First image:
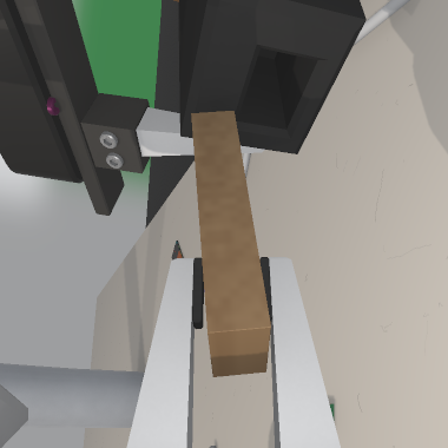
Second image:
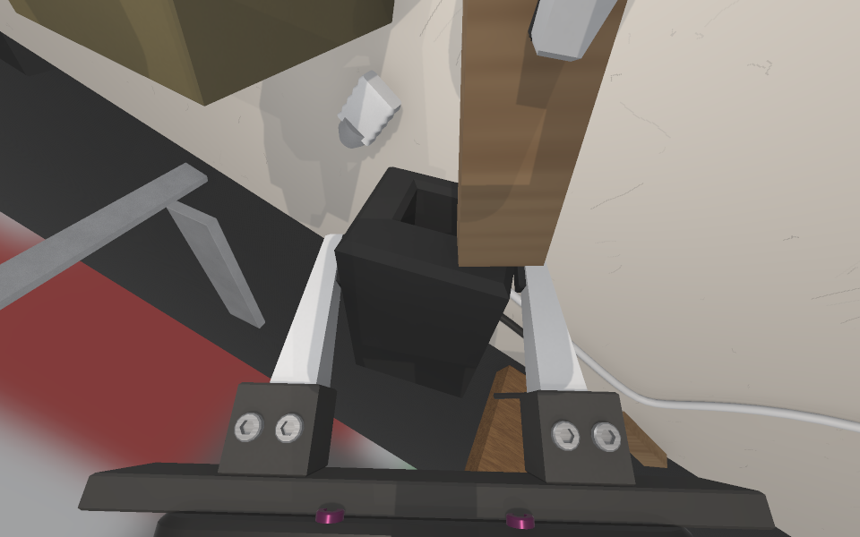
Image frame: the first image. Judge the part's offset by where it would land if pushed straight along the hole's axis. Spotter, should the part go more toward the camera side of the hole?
Yes
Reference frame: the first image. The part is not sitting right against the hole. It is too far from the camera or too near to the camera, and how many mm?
Too far from the camera, by 8.2 mm.
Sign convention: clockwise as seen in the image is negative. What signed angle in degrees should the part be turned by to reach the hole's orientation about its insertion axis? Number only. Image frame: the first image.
-15
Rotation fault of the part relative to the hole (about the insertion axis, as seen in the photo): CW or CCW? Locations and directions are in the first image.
CCW
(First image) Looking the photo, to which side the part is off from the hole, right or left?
Left
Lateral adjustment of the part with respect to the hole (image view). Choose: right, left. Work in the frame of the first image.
Right
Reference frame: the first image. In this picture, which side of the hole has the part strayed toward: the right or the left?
It has strayed toward the left.
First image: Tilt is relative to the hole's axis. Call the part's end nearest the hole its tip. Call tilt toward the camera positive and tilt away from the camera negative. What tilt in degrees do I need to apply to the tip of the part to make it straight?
+7°
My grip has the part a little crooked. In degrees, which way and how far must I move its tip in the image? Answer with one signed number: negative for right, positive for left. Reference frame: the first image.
-3°
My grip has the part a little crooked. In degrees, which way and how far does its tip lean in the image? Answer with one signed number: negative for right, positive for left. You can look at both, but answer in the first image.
3°
